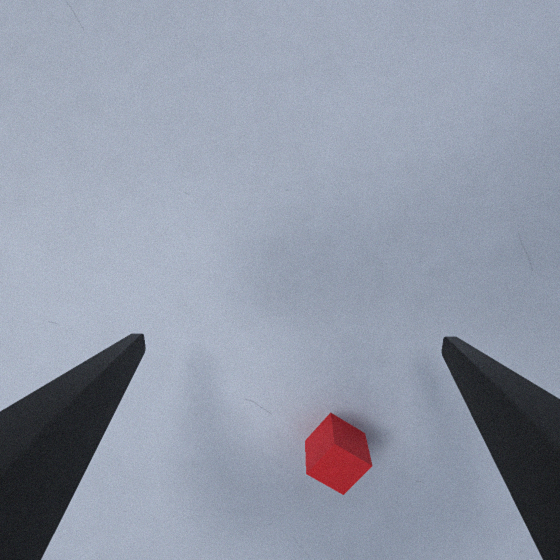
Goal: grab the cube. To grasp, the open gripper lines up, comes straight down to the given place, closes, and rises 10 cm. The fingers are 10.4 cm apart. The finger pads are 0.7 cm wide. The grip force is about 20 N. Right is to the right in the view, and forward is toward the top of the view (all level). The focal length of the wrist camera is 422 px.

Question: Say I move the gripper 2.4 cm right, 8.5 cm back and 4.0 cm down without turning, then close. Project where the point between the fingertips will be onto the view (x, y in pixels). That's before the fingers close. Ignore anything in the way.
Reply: (338, 453)

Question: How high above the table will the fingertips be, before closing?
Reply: 1.7 cm

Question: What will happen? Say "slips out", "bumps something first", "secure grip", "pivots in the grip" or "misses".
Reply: secure grip
